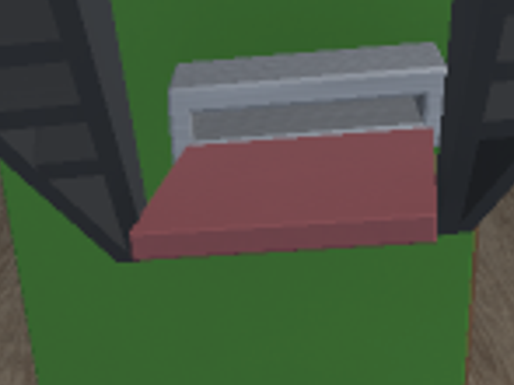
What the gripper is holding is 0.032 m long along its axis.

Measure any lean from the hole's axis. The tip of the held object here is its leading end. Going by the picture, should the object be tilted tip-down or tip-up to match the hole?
tip-up
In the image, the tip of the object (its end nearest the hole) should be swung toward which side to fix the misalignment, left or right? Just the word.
left
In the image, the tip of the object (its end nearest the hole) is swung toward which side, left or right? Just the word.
right
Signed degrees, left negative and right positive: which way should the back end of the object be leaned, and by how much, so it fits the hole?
+5.1°
